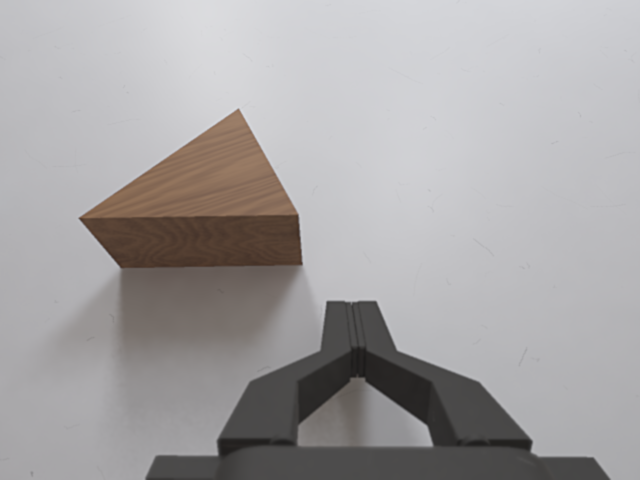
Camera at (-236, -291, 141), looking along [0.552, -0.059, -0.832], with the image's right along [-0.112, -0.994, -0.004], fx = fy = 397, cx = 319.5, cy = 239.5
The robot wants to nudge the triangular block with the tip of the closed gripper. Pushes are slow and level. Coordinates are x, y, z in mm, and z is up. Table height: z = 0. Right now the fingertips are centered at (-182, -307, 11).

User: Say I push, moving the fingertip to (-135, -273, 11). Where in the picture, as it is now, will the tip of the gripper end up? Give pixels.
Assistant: (251, 217)

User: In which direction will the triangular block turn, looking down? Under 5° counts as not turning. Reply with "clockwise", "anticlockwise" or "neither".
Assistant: anticlockwise

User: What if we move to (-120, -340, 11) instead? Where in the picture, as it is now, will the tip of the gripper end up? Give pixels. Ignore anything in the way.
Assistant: (404, 174)

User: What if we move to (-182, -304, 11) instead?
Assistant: (341, 315)

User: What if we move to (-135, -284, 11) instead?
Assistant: (277, 214)
